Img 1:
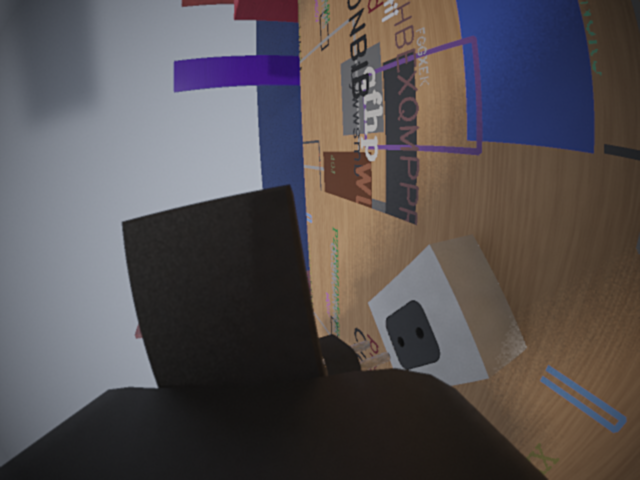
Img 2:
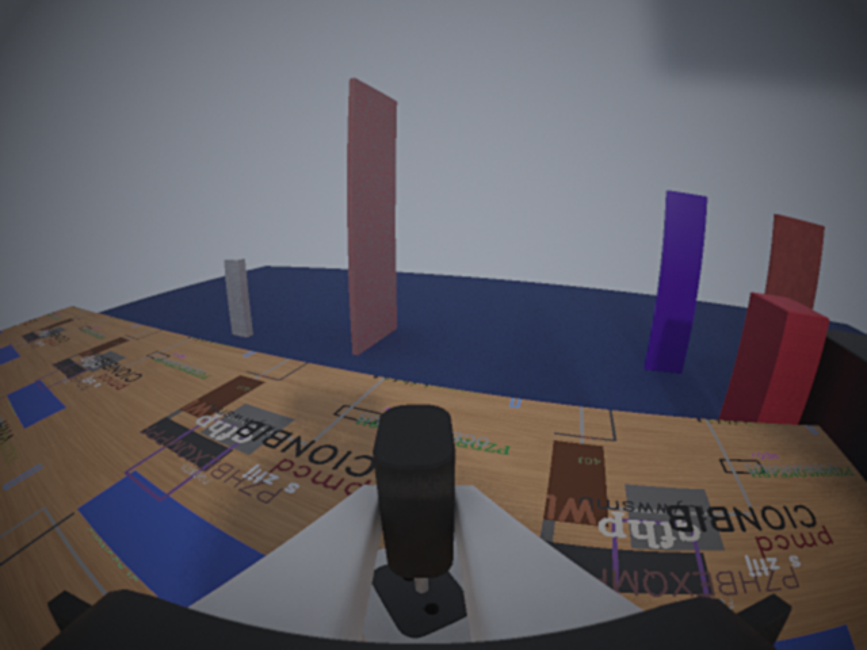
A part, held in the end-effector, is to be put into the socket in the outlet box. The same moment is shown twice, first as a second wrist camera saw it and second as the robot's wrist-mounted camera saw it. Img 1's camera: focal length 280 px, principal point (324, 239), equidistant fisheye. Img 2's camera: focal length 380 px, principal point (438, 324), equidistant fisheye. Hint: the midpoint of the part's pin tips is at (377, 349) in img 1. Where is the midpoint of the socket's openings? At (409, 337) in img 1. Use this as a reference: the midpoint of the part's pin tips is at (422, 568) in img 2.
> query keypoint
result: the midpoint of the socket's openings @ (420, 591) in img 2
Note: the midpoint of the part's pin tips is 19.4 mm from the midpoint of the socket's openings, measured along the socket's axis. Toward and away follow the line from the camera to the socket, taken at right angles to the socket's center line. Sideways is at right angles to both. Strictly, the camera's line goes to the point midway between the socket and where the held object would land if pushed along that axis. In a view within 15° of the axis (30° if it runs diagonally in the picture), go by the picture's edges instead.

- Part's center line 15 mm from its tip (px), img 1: (347, 360)
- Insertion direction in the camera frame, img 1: [0.92, -0.16, 0.35]
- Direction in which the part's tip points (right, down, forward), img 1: [0.93, -0.18, 0.31]
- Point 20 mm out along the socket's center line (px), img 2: (418, 564)
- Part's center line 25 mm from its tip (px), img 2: (419, 522)
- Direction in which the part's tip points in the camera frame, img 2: [0.01, 0.97, 0.26]
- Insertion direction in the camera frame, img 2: [-0.01, 0.95, 0.30]
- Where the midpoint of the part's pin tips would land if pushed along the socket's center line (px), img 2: (422, 595)
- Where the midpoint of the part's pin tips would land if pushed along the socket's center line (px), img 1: (411, 336)
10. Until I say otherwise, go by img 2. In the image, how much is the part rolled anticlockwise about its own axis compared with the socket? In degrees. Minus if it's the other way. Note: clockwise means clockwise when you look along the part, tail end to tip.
-28
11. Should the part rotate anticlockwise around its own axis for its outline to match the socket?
Yes
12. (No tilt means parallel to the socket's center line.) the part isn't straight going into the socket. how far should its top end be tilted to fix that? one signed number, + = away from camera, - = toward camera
-2°
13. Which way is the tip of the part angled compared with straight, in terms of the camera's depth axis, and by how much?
Toward the camera, 2°
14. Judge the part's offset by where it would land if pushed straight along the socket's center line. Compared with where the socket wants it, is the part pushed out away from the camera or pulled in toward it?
Pulled in
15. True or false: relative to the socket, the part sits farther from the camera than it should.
False
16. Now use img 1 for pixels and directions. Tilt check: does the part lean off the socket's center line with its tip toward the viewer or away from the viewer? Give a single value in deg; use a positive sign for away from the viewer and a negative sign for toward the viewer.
-3
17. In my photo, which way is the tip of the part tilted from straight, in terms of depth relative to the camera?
Toward the camera
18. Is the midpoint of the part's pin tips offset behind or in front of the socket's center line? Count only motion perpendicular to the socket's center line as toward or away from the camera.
In front
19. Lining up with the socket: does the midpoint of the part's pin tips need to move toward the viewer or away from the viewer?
Away
